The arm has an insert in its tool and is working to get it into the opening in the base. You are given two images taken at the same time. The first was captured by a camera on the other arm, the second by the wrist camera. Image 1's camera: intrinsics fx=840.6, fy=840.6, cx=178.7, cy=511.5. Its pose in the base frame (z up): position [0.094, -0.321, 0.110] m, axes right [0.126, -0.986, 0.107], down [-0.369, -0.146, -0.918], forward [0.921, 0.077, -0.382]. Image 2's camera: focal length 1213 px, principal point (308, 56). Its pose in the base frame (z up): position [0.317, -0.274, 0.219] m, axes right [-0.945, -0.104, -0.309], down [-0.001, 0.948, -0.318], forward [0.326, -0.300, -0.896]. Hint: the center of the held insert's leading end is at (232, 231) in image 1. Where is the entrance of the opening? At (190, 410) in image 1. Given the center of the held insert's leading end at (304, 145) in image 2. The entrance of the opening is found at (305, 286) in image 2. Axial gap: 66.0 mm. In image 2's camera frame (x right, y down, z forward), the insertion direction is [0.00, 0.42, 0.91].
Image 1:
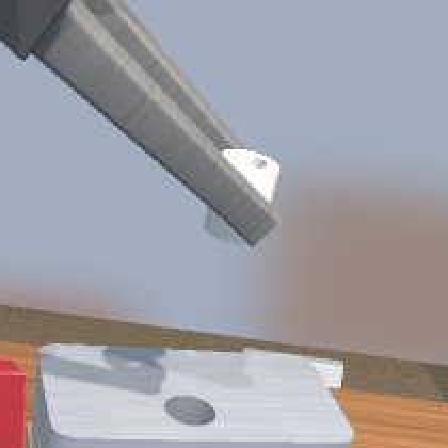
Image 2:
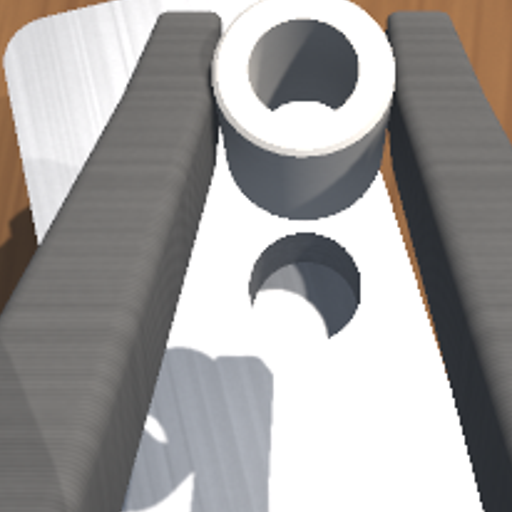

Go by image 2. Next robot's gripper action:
It's lined up and straight, so guide it straight in.
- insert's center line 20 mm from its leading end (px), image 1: (248, 165)
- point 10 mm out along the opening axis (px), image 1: (195, 386)
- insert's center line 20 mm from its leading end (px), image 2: (303, 74)
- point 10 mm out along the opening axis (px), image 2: (305, 271)
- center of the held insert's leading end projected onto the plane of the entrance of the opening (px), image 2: (305, 286)
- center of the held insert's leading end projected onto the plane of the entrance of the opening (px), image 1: (190, 410)

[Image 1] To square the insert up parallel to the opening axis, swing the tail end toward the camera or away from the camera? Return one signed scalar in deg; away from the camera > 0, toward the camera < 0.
0
